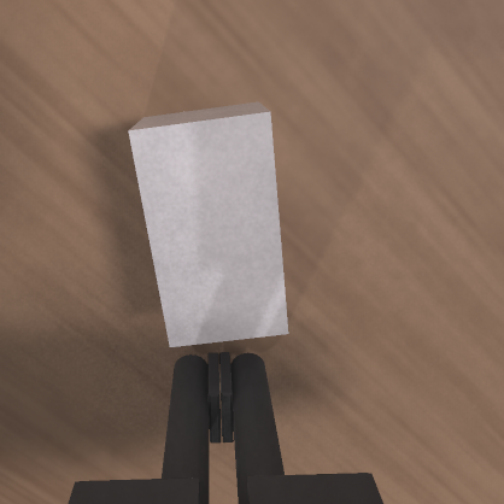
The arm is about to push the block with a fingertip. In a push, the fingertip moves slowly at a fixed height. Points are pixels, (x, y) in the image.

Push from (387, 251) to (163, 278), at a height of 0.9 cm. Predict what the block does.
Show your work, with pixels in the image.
In the image, it goes mostly left.
The center of mass is at (214, 223).
The push's line passes below the center of mass.
Pushing left, below the center of mass, turns it clockwise.
Answer: It slides, and turns clockwise by about 65° (seen from above).
